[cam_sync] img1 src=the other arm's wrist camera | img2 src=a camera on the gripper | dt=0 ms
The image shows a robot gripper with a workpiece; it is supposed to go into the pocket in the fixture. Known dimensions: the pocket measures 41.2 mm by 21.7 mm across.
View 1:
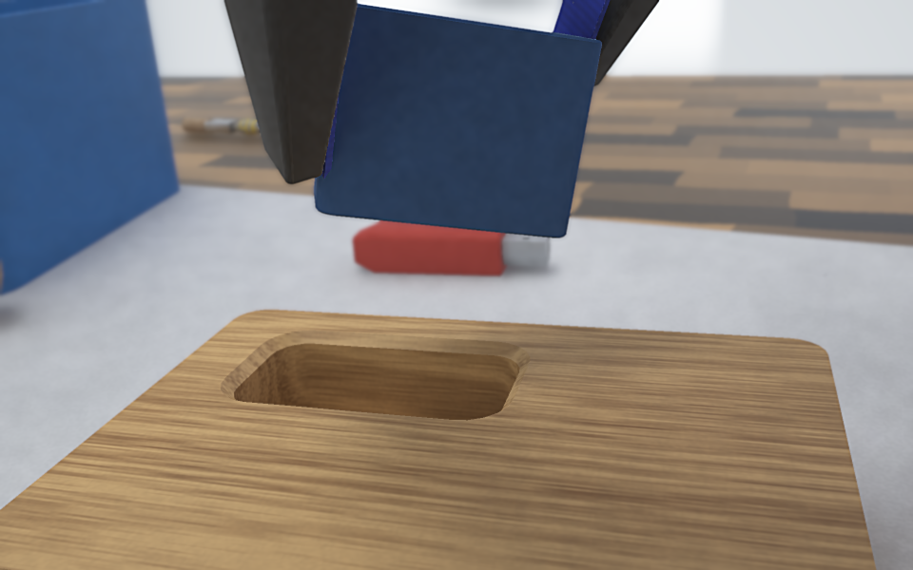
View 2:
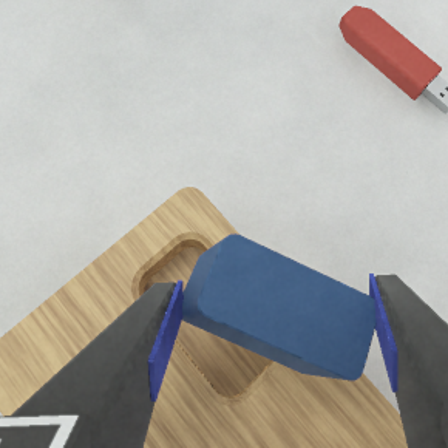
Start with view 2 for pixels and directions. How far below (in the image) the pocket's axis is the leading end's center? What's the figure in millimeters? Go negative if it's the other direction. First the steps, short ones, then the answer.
Leading end at [256, 312], pocket at [209, 314]
Gap along the axis ≈ 22.5 mm
Pushed straight in, it lands at [252, 319]
Its miss has a component of 5.1 px down in the image
Scale that way ≈ 3.97 px/mm
Offset = 5.1 / 3.97 = 1.3 mm
=> 1.3
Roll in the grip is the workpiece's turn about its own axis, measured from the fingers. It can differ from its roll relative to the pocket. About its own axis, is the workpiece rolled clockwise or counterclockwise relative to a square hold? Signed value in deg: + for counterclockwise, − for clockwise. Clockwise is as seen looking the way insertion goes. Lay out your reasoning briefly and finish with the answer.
Across its leading end, its midline runs from [242, 347] to [269, 278]
Square in the fingers, that would run from [256, 350] to [256, 275]
So it's rolled about 23° clockwise
=> -23
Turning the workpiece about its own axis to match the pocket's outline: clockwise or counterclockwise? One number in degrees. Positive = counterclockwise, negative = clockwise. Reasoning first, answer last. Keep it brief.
Across its leading end, its midline runs from [242, 347] to [269, 278]
Matched to the pocket, that would run from [230, 338] to [280, 287]
So it's rolled about 25° counterclockwise
=> -25
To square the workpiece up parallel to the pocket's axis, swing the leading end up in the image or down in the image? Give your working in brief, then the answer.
Leading end at [256, 312]
20 mm back along its center line: [281, 307]
If it were straight, that would be at [261, 303]
The difference has a component of 4.0 px down in the image
At about 5.14 px/mm, that's 4.0 / 5.14 = 0.8 mm
Its back end leans asin(0.8 / 20) = 2° that way, so its leading end points up in the image
=> down
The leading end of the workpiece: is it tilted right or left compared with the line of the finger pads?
left
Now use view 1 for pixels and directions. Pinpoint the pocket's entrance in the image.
[376, 370]
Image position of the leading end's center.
[437, 213]
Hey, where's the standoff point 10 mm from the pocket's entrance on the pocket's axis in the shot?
[370, 309]
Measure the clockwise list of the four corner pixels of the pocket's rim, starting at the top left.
[218, 393], [283, 332], [525, 347], [493, 417]
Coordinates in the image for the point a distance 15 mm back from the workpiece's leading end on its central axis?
[452, 111]
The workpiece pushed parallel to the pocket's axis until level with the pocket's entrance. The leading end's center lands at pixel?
[447, 352]
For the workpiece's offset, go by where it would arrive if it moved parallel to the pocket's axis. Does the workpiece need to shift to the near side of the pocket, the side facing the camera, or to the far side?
near
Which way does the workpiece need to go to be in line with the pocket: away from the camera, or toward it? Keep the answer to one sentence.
It needs to go toward the camera.
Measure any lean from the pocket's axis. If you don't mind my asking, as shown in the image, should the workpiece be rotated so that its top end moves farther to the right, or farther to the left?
Its top end should move 12° farther to the left.
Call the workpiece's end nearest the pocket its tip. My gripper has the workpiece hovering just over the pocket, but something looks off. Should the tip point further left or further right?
Further right.
